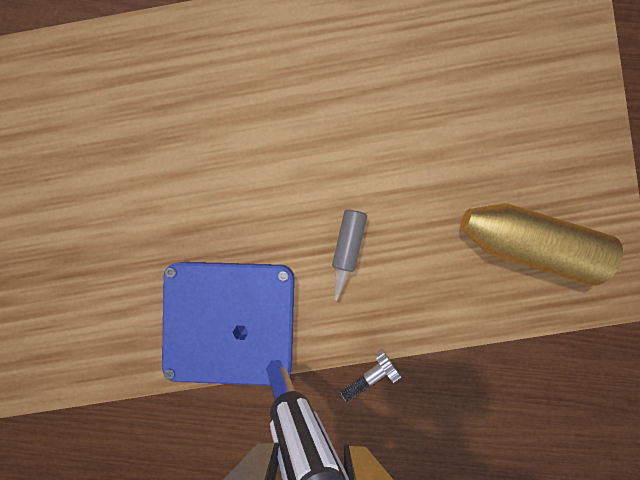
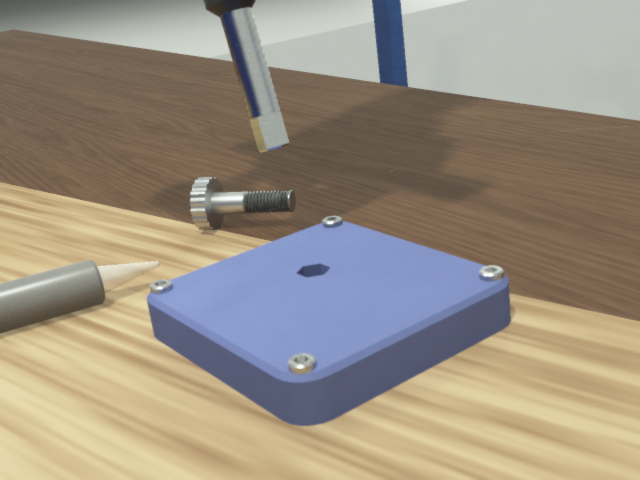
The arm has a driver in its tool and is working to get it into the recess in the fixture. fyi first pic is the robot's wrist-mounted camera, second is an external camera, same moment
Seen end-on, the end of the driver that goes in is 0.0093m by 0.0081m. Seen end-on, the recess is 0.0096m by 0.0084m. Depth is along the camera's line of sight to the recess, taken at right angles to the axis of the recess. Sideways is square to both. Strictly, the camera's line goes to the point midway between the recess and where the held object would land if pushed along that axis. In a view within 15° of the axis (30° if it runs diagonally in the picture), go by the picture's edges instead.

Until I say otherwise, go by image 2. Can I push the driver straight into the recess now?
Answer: Not yet. Swing the driver's rear end 8° right and 14° to the near side, pivoting on its tip. Shift the driver 6.1 mm right and 25.6 mm to the near side. Then push it straight in.
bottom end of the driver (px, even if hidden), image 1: [275, 367]
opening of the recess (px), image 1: [240, 332]
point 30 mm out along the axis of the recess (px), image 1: [226, 349]
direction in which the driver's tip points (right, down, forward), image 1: [-0.25, -0.05, 0.97]
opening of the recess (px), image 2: [313, 270]
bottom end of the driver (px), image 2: [274, 148]
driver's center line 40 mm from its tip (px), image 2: [235, 12]
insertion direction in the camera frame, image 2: [0.12, 0.93, 0.35]
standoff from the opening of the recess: 28.8 mm
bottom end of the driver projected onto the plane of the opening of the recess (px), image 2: [287, 241]
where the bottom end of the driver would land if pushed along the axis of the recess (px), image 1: [282, 349]
